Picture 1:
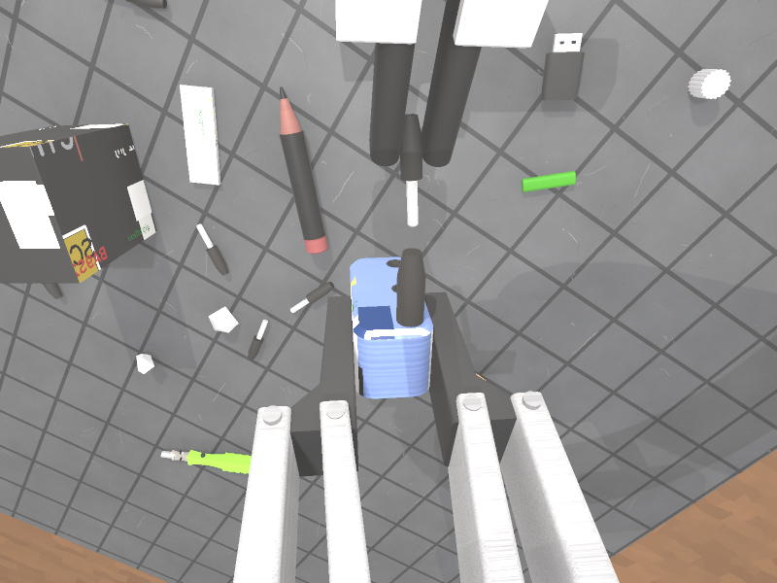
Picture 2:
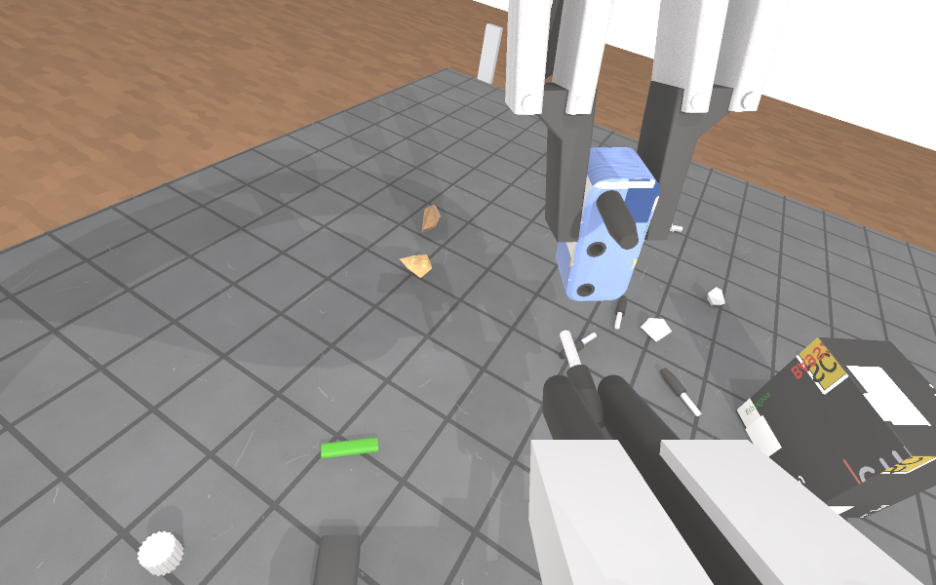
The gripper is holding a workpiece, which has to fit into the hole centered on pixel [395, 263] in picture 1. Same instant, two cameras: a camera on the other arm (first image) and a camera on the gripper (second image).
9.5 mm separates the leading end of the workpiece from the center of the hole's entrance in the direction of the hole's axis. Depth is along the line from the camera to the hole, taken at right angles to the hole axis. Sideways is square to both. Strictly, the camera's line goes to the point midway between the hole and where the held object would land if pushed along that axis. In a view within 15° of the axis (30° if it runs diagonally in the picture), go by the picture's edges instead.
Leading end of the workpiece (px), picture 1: [412, 225]
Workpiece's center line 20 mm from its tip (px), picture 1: [411, 172]
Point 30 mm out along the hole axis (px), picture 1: [396, 180]
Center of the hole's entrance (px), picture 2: [585, 290]
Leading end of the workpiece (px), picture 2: [564, 332]
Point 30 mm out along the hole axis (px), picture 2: [607, 353]
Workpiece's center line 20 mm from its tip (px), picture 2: [579, 376]
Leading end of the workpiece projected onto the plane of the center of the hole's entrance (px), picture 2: [559, 314]
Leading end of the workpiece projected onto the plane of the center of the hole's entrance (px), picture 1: [412, 248]
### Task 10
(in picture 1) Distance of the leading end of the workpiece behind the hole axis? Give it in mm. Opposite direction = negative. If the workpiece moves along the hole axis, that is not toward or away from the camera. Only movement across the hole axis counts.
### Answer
13.7
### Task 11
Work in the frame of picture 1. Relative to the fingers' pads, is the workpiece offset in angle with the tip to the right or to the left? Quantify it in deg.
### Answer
5.2° right
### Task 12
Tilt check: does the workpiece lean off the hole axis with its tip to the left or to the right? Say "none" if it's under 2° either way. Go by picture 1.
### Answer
Right
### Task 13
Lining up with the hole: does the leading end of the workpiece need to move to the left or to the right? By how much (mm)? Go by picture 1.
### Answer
6.1 mm left
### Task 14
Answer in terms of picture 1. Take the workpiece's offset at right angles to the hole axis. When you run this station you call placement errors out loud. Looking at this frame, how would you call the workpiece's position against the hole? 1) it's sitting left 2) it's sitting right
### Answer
2
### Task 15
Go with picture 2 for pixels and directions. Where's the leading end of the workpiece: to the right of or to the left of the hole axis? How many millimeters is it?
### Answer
11.9 mm left
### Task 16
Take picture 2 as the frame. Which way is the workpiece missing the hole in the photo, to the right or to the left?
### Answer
It's missing it to the left.
